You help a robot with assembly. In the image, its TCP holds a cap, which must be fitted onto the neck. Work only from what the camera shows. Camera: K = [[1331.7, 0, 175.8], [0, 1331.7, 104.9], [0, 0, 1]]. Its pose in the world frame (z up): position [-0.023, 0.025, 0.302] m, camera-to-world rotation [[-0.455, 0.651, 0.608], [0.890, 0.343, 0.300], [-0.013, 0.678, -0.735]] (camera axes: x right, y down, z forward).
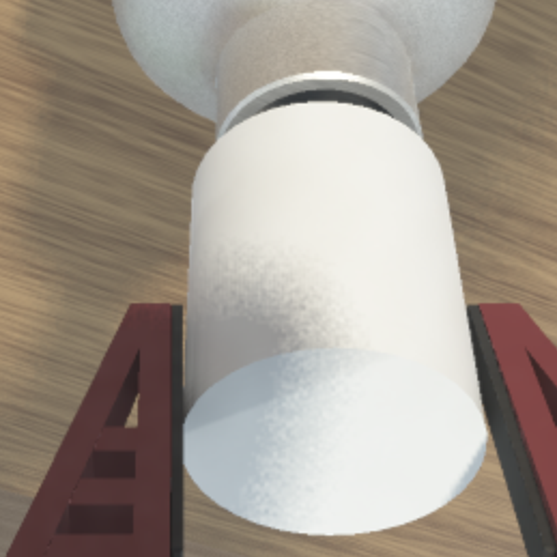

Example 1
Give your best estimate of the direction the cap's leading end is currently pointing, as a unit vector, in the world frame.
[0.04, 0.05, -1.00]
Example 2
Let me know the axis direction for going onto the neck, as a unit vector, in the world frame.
[0.00, 0.00, -1.00]
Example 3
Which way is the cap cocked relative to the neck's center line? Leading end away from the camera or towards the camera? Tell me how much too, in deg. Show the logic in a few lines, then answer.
If it were straight, the cap would be seen about 47° from end-on
It's seen about 43° from end-on
Its tail end leans 47 - 43 = 4° towards the camera, so its leading end points away from the camera
Final answer: 4° away
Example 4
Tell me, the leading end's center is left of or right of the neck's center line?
Left
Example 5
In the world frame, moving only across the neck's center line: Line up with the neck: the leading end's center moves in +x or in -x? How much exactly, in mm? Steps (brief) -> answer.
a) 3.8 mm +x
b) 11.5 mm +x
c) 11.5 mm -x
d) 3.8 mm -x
Move right ≈ 0.7 mm, along [-0.57, 0.82, 0.00]
Move away from the camera ≈ -4.1 mm, along [0.82, 0.57, 0.00]
x: 0.7 × -0.57 + -4.1 × 0.82 = -3.8 mm
Final answer: d
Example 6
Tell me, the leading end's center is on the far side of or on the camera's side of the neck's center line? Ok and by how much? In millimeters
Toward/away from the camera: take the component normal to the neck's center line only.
4.1 mm to the far side
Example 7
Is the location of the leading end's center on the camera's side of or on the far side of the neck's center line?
Far side
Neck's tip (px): (319, 151)
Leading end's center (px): (317, 197)
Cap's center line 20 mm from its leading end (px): (326, 342)
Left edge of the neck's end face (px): (221, 160)
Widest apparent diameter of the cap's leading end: 251 px
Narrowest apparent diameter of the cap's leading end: 182 px
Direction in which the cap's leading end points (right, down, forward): [0.04, -0.63, 0.77]
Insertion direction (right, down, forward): [0.01, -0.68, 0.74]
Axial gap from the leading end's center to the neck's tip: 2.6 mm
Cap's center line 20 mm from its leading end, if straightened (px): (330, 350)
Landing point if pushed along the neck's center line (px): (315, 179)
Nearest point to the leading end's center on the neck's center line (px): (321, 169)
